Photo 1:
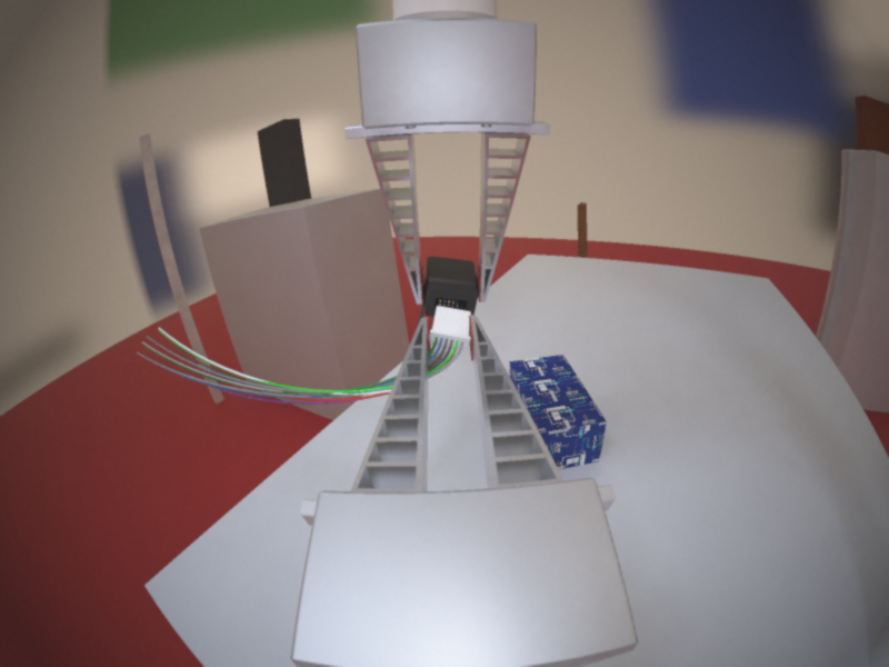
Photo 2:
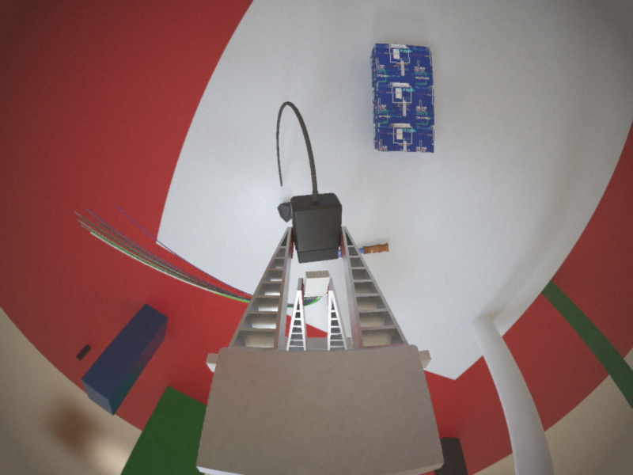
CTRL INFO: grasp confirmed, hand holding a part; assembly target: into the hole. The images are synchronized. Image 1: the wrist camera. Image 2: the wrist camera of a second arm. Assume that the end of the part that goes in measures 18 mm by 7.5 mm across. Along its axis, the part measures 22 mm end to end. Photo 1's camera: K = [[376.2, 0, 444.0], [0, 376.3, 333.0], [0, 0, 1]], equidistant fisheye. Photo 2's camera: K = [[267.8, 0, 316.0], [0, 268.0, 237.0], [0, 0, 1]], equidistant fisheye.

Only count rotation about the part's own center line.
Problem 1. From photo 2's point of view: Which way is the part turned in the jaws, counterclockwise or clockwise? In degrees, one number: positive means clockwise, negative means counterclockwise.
-11.2

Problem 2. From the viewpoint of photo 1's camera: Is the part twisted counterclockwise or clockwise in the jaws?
Clockwise

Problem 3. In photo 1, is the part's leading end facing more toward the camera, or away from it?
Away

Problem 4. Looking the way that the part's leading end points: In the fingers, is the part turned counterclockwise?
No
